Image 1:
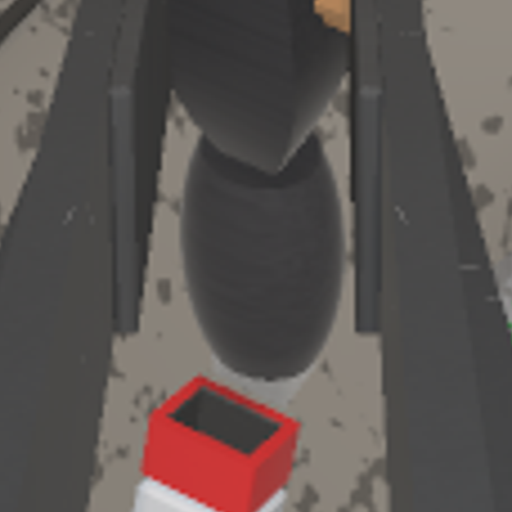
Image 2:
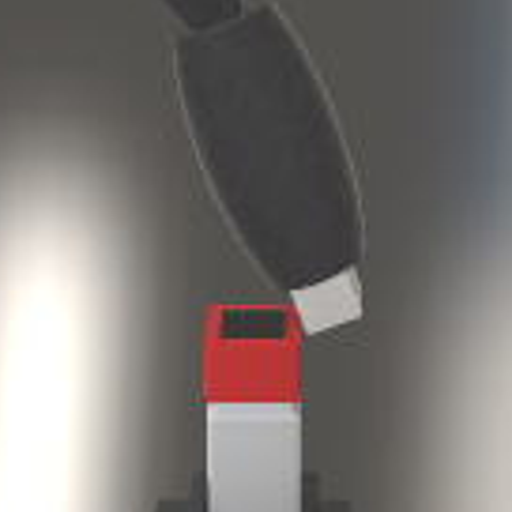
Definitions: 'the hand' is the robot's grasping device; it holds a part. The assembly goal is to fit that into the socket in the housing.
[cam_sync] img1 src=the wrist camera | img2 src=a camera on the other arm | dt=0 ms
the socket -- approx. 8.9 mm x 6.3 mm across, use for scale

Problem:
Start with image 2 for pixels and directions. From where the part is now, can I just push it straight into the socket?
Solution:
Not yet. Swing the part's rear end 21° right, pivoting on its tip. Move the part 8.3 mm left and 0.5 mm to the near side. Then push it straight in.
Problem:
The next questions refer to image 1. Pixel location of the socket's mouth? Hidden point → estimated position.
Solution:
(225, 420)
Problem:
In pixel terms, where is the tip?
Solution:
(264, 371)
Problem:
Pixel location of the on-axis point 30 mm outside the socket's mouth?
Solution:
(277, 148)
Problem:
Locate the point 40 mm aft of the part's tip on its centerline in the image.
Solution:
(259, 84)
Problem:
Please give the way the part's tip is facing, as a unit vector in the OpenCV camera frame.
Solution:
[-0.01, 0.80, 0.59]
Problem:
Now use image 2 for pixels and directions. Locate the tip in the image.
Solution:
(335, 311)
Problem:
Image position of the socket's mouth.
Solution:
(254, 324)
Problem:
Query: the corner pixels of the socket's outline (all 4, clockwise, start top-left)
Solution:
(225, 310), (285, 310), (284, 338), (221, 338)
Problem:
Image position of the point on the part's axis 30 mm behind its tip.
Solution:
(228, 38)
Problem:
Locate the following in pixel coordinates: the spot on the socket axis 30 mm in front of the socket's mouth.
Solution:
(250, 30)
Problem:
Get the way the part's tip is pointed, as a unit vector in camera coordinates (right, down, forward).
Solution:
[0.35, 0.87, 0.34]
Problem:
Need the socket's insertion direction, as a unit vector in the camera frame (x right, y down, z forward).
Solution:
[0.00, 0.93, 0.36]
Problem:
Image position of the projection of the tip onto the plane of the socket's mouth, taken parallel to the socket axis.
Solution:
(335, 322)
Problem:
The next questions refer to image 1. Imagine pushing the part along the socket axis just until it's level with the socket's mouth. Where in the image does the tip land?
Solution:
(262, 380)
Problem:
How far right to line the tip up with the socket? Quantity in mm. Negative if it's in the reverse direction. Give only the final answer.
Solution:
-2.9
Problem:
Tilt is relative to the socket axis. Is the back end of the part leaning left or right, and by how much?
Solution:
Left, 8°
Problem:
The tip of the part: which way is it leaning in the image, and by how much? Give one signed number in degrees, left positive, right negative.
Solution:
-8°
